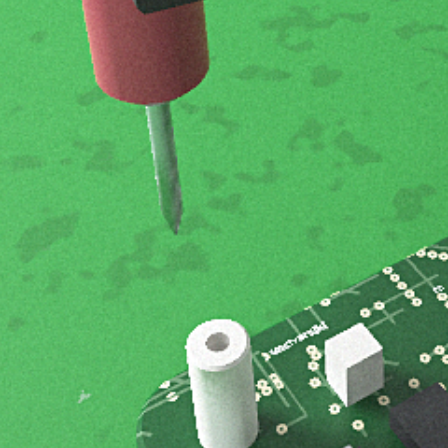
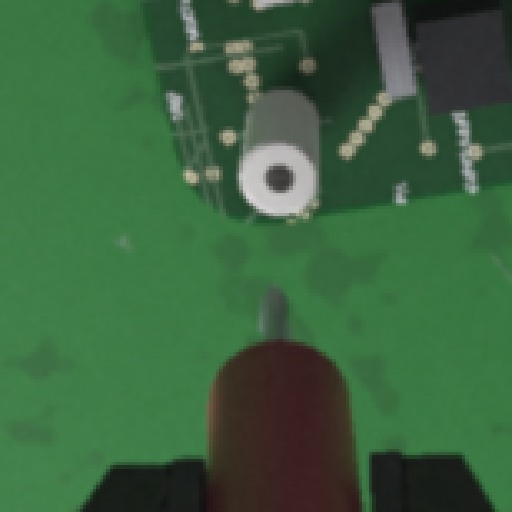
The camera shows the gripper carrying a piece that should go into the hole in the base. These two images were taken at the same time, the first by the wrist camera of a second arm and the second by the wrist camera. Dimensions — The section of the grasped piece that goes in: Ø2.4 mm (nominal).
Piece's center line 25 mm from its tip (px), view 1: (150, 52)
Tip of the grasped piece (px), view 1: (175, 233)
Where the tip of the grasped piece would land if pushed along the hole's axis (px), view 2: (278, 210)
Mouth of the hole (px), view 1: (217, 342)
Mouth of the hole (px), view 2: (279, 178)
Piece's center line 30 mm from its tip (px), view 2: (281, 445)
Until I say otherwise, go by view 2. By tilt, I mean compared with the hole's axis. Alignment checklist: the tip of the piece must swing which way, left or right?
right
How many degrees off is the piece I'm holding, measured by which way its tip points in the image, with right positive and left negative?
-3°
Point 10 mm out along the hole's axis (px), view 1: (210, 281)
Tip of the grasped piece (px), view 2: (273, 285)
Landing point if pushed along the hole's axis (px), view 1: (191, 349)
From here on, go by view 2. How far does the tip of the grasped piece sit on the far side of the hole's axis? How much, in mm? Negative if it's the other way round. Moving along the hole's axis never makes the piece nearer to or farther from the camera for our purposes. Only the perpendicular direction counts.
3
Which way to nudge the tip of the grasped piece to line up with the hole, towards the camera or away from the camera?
Towards
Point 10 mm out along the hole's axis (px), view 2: (276, 216)
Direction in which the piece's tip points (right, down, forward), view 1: [0.03, 0.83, 0.55]
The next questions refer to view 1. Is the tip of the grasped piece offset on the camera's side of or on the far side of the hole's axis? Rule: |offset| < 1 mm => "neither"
neither
